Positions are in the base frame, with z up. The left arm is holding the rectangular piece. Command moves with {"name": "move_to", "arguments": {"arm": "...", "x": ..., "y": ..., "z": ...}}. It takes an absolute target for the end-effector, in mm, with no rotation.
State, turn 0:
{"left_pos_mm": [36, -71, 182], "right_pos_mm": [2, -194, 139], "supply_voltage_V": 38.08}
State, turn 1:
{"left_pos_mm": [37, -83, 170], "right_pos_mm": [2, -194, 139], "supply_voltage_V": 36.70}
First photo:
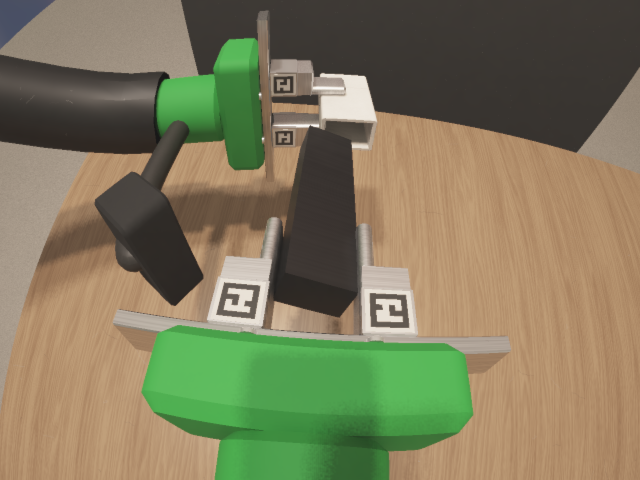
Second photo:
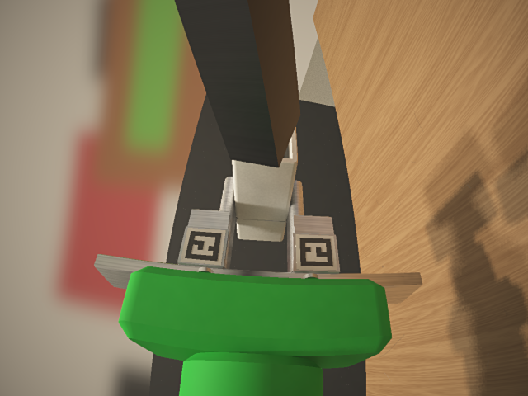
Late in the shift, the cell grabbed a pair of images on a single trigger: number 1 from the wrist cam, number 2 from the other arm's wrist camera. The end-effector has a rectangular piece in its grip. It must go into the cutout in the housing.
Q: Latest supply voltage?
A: 36.70 V

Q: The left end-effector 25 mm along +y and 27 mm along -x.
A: {"name": "move_to", "arguments": {"arm": "left", "x": 10, "y": -58, "z": 170}}
